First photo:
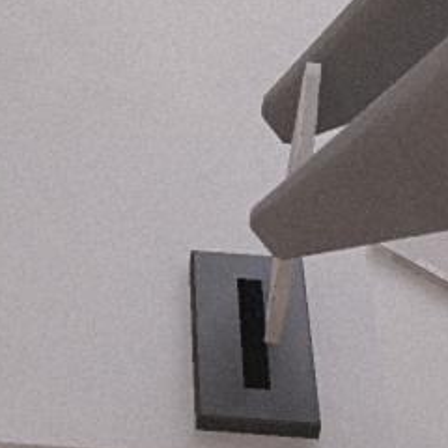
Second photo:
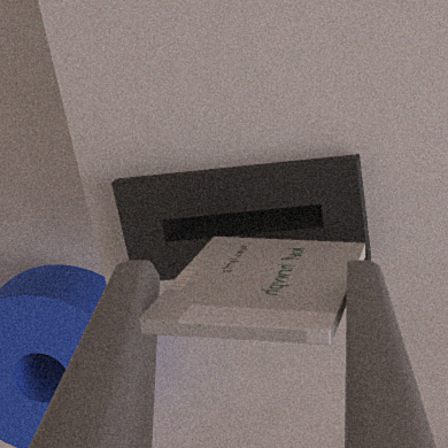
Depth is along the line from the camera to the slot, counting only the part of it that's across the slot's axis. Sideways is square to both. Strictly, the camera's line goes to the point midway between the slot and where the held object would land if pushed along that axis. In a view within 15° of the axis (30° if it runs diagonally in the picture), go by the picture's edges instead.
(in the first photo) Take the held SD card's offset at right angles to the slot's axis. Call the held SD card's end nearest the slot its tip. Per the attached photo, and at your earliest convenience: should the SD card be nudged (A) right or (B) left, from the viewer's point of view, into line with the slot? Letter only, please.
B
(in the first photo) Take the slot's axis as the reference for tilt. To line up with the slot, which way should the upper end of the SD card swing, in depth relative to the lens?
Away from the lens
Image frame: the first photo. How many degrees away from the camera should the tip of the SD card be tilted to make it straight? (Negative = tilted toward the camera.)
-6°
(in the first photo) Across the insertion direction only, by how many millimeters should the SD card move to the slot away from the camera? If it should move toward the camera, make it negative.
-7.8 mm
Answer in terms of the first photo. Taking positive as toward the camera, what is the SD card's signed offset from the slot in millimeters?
-7.8 mm
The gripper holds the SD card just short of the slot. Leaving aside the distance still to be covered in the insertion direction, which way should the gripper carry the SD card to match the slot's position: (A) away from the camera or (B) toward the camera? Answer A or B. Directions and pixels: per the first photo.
B
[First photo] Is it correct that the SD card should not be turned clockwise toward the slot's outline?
Yes
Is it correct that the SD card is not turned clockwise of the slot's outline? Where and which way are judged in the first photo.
No
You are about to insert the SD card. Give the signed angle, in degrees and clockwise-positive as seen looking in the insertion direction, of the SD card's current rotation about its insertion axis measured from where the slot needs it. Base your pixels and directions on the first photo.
+6°
